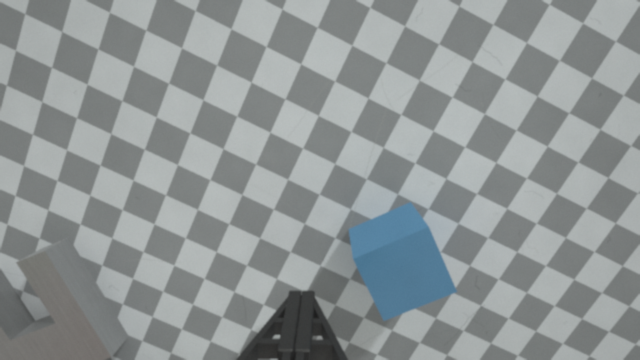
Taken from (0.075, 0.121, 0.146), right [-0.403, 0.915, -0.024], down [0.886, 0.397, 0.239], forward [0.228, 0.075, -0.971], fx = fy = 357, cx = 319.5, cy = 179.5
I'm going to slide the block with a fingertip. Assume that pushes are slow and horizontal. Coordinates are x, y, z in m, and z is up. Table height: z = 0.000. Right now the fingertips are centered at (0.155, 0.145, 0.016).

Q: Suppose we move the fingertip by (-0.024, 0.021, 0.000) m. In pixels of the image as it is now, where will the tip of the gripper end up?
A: (372, 269)

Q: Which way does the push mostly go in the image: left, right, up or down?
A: right

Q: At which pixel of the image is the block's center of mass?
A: (398, 257)

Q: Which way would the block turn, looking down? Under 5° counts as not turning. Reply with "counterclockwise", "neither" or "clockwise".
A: neither
